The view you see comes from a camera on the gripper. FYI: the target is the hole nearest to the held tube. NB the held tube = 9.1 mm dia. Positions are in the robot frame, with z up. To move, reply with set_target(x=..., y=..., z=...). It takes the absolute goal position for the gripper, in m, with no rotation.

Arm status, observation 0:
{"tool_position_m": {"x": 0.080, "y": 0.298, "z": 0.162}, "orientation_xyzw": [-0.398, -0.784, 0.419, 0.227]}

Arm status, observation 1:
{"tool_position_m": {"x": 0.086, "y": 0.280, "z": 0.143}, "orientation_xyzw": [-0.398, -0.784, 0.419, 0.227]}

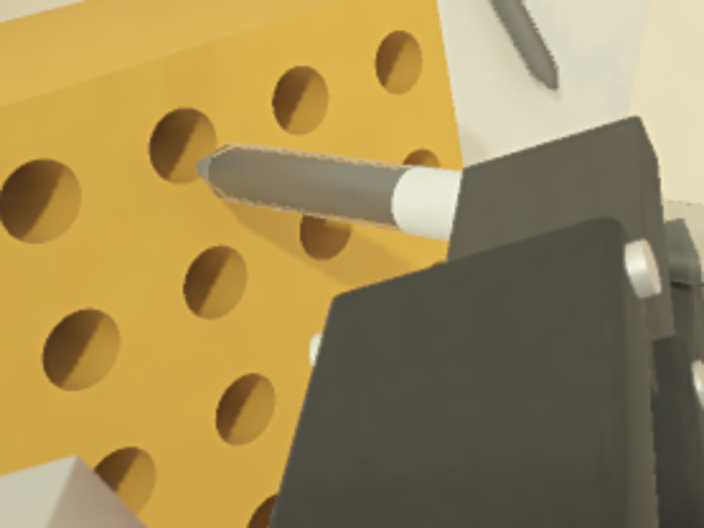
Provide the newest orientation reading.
[-0.398, -0.784, 0.419, 0.227]
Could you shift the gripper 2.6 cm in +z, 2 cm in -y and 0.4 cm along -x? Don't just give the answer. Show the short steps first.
Now at {"x": 0.086, "y": 0.280, "z": 0.143}
Move by {"x": -0.004, "y": -0.020, "z": 0.026}
x: 0.086 - 0.004 = 0.082
y: 0.280 - 0.020 = 0.260
z: 0.143 + 0.026 = 0.169
Answer: set_target(x=0.082, y=0.260, z=0.169)
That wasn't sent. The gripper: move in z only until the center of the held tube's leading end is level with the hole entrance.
set_target(x=0.086, y=0.280, z=0.142)
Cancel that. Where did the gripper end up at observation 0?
{"x": 0.080, "y": 0.298, "z": 0.162}
